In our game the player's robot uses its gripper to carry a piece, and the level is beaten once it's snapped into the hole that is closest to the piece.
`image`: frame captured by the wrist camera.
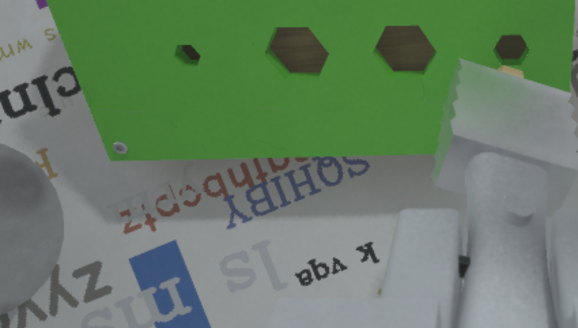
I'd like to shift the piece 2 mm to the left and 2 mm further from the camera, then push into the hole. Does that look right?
No. That move goes the wrong way. Tilt the piece's tail end 2.8° to the right and 3.5° nearer to the camera, pivoting on its tip. Turn it 19.2° anticlockwise, as seen from its tail end. Move the piece 2 mm to the right and 2 mm further from the camera. Then push it straight in.
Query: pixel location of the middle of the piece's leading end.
(506, 82)
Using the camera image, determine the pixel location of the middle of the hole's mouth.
(511, 50)
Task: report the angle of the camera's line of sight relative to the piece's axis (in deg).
27.6°
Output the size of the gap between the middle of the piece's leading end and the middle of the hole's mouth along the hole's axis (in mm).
27 mm
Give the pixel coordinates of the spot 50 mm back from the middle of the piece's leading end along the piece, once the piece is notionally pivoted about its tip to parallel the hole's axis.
(518, 194)
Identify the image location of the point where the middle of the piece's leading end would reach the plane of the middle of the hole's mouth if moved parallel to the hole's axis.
(502, 44)
